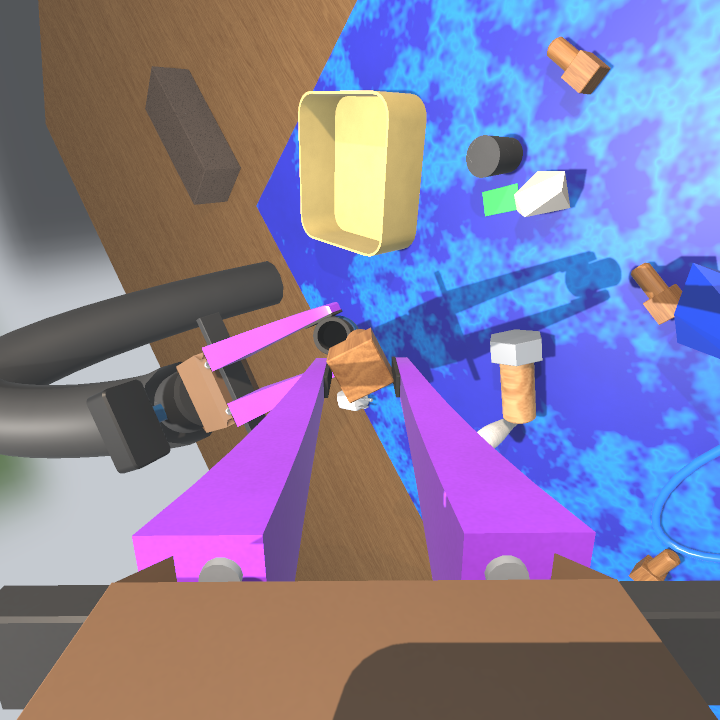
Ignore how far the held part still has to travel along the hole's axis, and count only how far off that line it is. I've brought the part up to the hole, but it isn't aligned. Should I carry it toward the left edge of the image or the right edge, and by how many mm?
The left edge, 13.6 mm
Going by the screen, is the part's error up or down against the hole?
The error is down on the screen.
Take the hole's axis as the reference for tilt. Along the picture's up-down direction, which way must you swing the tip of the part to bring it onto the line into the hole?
Downward
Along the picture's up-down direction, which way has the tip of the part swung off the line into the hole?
Upward
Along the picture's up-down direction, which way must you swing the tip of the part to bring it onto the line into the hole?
Downward
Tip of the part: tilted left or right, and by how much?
Left by 5°
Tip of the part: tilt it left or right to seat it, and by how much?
Right by 5°
